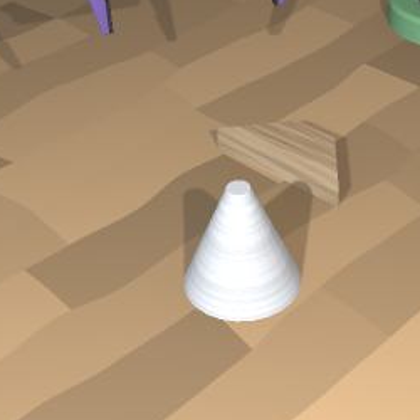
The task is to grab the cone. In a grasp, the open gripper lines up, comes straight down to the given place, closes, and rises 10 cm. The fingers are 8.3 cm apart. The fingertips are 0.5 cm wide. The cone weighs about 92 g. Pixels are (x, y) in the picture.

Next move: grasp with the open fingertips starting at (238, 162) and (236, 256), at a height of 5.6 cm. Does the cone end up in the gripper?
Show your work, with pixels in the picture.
Way in: clear.
The fingers overlap it by 1.1 cm from their tips.
Width at the pads: 2.1 cm
Once gripped, the pads press on it about 20° from head-on.
Weight: about 92 g
Center of mass: (241, 253), 0.1 cm horizontally from the middle of where it's gripped
The pads can hold that.
Answer: Yes.
